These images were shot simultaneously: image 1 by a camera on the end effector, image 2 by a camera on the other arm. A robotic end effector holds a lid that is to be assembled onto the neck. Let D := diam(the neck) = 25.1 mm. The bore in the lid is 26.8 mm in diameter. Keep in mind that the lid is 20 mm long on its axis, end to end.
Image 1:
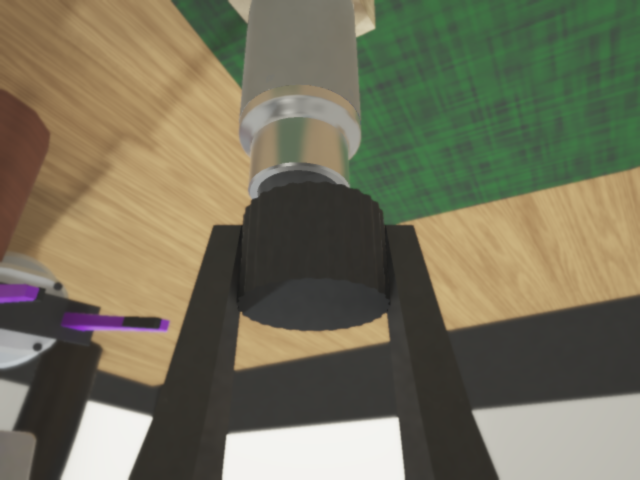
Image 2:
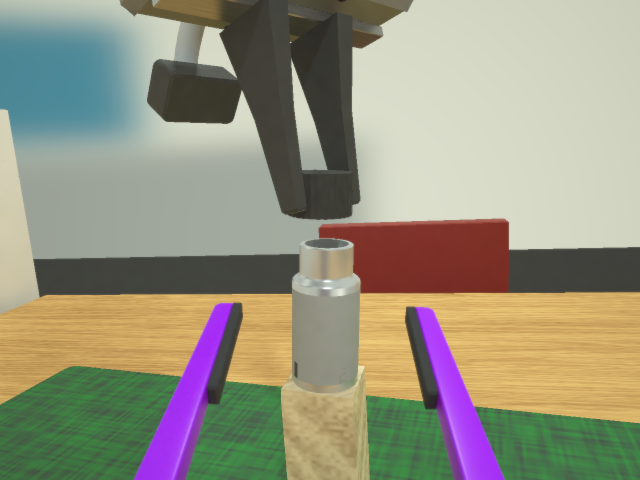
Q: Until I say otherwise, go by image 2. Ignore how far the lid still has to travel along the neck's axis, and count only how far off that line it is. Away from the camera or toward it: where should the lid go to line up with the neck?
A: Toward it
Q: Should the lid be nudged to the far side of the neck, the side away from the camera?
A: No
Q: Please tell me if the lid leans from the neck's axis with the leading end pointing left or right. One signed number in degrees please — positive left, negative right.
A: 0
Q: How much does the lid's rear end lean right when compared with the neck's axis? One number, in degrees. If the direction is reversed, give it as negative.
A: 0
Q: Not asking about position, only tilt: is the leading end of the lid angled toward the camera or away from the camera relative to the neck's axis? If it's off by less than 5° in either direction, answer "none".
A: none
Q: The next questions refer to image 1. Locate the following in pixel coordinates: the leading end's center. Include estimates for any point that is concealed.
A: (313, 221)
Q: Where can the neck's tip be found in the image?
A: (299, 194)
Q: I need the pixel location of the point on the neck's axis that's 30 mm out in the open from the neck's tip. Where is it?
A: (297, 310)
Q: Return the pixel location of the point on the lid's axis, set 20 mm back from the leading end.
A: (313, 307)
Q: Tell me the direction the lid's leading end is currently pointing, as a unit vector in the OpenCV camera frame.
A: [0.00, -0.88, 0.47]
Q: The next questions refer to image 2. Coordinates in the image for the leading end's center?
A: (319, 214)
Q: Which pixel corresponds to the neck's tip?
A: (326, 243)
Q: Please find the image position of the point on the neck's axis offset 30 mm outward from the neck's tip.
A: (327, 178)
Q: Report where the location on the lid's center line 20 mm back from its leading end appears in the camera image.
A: (320, 172)
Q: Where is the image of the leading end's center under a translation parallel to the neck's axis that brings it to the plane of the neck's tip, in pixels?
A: (319, 239)
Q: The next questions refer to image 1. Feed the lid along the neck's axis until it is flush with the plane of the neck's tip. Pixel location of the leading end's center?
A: (313, 175)
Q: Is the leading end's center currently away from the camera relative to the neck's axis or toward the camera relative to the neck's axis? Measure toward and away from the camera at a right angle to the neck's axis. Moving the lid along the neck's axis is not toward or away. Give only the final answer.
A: toward
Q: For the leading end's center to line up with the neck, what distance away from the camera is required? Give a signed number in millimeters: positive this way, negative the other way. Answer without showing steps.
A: 8.3
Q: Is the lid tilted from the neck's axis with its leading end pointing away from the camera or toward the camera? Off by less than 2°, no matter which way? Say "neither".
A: neither
